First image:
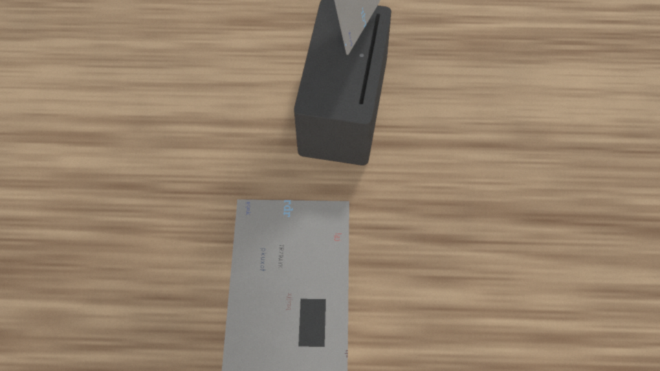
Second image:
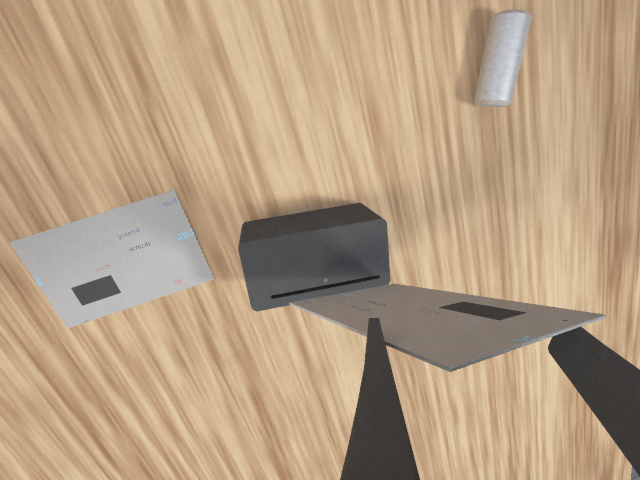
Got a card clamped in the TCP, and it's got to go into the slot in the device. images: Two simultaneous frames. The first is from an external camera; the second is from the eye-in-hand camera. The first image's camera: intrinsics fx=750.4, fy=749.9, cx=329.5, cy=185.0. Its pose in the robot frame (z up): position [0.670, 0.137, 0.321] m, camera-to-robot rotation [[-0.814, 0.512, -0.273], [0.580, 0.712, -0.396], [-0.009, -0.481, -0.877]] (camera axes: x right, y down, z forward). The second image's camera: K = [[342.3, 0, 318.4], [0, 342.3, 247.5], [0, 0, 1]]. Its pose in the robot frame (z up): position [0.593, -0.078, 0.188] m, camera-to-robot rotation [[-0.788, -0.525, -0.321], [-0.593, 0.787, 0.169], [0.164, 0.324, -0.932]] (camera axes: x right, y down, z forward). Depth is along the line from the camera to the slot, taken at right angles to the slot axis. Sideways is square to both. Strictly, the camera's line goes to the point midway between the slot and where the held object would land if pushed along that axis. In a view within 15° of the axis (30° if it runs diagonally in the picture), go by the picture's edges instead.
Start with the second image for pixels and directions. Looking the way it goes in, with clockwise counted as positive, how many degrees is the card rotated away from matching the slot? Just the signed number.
+7

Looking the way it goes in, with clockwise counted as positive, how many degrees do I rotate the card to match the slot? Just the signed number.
-7

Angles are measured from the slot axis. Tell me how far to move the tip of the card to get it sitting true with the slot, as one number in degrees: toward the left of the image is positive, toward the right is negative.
-22°

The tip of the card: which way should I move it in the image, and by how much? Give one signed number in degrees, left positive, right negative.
-22°

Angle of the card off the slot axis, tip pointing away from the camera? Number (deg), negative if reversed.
10

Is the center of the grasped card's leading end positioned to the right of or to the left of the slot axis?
right

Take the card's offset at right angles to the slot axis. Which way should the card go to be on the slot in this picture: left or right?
left

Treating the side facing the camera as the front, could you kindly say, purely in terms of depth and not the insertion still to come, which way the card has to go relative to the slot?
Toward the back

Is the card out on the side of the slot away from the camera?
No
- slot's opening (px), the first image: (369, 57)
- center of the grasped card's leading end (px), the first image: (366, 23)
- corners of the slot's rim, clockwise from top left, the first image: (376, 14), (380, 14), (363, 103), (359, 102)
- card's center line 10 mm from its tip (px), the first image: (362, 3)
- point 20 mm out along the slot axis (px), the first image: (371, 29)
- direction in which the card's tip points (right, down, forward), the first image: [0.21, 0.75, 0.62]
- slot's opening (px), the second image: (326, 286)
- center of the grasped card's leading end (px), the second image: (345, 293)
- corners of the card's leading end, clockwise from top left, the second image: (292, 301), (391, 283), (392, 285), (292, 304)
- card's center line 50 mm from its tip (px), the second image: (424, 311)
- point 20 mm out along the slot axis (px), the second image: (334, 306)
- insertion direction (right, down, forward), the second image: [-0.16, -0.32, 0.93]
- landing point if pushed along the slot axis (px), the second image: (337, 278)
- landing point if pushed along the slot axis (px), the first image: (365, 46)

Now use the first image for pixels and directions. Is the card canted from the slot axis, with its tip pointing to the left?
no

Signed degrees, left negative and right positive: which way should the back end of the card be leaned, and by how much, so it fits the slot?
+13°
